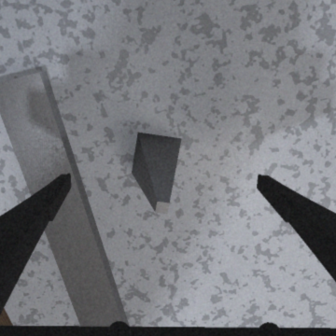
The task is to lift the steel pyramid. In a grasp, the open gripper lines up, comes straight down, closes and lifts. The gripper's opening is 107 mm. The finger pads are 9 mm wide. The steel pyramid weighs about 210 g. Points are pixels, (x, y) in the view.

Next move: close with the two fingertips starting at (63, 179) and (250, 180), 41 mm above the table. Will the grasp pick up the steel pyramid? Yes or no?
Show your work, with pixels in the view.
Way in: clear.
The fingers overlap it by 24 mm from their tips.
Width at the pads: 16 mm
Once gripped, the pads press on it about 10° from head-on.
Weight: about 210 g
Center of mass: (157, 167), 3 mm horizontally from the middle of where it's gripped
The pads can hold that.
Answer: Yes
